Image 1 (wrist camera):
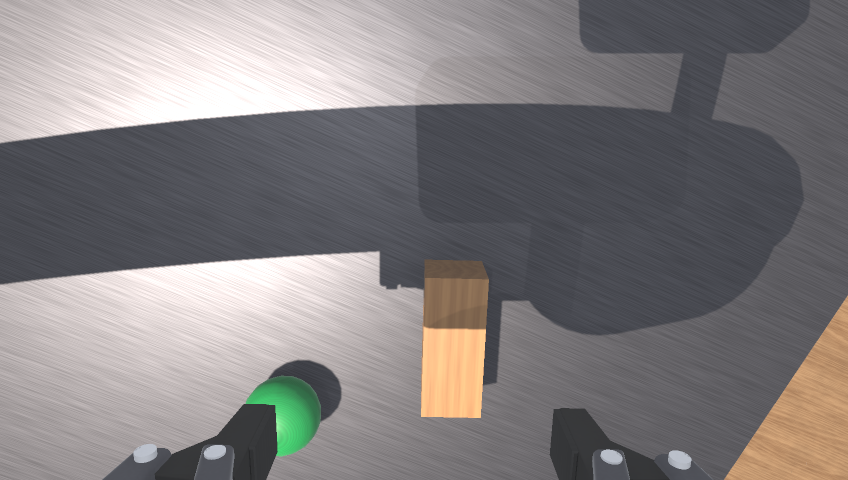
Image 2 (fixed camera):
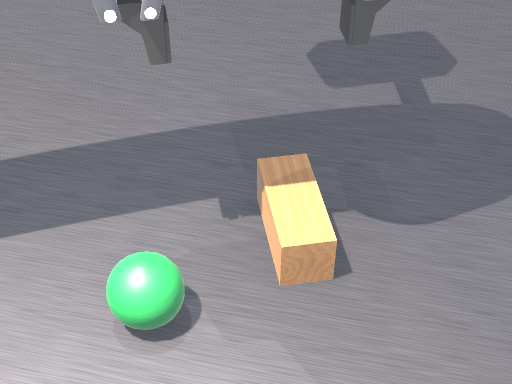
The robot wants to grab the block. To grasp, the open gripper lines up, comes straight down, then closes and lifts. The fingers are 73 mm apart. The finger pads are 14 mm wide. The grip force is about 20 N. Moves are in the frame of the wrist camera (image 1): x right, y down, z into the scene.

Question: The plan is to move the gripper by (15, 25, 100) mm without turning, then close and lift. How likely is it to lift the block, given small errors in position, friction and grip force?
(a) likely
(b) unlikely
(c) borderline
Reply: c

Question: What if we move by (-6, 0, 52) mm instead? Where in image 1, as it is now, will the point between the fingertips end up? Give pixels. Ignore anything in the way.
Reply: (400, 379)

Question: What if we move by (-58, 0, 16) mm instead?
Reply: (218, 411)

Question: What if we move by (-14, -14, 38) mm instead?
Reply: (375, 347)

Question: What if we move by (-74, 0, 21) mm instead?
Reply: (173, 406)

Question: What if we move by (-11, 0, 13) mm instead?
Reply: (377, 414)

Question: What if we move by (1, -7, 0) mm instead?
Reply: (419, 402)

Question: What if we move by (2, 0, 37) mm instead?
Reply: (421, 391)
